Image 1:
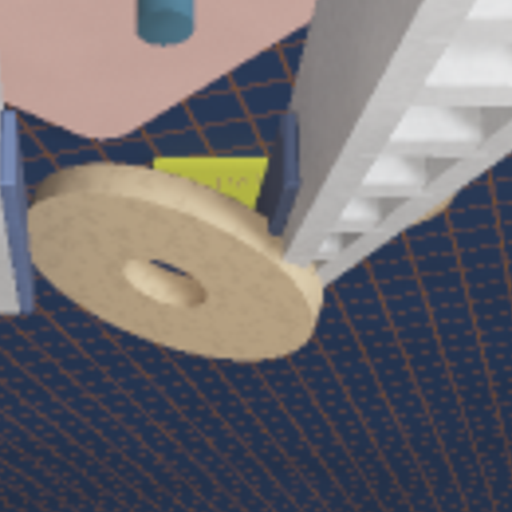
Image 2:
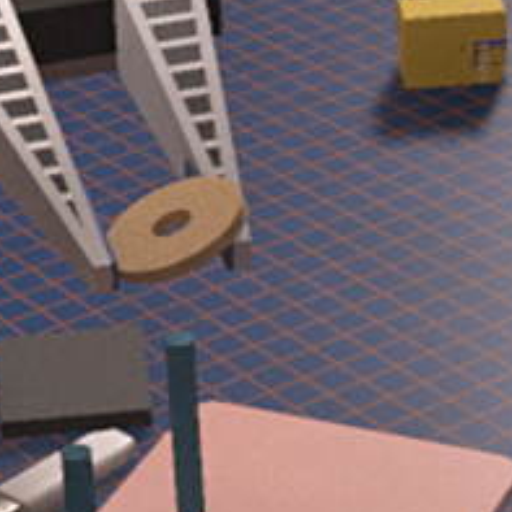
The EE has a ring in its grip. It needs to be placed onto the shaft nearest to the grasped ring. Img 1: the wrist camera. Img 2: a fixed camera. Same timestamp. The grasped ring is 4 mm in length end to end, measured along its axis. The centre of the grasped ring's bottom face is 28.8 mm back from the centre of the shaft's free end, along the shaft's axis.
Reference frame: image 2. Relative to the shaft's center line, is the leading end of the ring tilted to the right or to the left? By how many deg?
20.1° right

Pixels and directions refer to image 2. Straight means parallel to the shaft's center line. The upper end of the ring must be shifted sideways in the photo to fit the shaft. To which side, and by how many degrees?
Right, 20.1°

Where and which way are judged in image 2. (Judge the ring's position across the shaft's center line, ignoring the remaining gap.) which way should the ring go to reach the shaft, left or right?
left

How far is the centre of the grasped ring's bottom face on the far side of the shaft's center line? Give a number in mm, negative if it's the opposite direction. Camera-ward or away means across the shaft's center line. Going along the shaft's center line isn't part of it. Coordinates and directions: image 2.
-2.3

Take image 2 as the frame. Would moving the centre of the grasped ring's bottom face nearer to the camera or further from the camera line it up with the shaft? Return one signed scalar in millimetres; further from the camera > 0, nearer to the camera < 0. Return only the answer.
2.3

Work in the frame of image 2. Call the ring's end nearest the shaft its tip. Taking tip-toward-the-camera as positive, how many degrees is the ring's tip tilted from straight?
-4.0 degrees

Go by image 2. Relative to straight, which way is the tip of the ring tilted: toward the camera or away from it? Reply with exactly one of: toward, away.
away
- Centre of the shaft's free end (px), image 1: (165, 28)
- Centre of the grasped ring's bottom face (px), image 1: (176, 253)
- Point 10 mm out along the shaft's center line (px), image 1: (166, 100)
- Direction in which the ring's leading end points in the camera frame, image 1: [0.34, -0.89, 0.32]
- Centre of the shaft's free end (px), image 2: (179, 338)
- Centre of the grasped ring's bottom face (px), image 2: (178, 236)
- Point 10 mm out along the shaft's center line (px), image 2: (176, 302)
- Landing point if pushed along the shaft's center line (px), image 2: (185, 342)
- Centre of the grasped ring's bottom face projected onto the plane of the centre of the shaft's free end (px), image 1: (171, 41)
